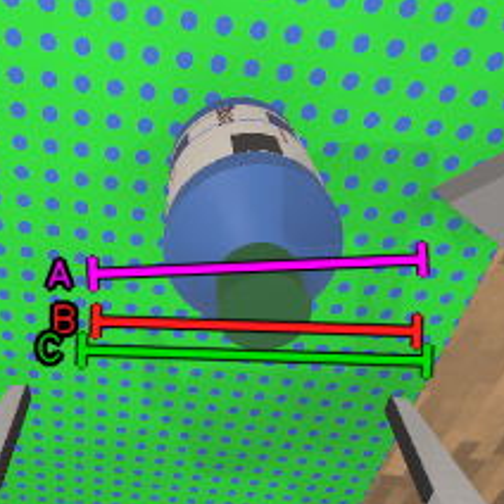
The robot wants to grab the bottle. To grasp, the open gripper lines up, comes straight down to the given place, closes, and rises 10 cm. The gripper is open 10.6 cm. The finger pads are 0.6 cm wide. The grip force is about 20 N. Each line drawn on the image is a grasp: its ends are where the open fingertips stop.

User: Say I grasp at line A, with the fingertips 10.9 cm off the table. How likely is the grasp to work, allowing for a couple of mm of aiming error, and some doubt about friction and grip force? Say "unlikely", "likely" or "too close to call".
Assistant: likely
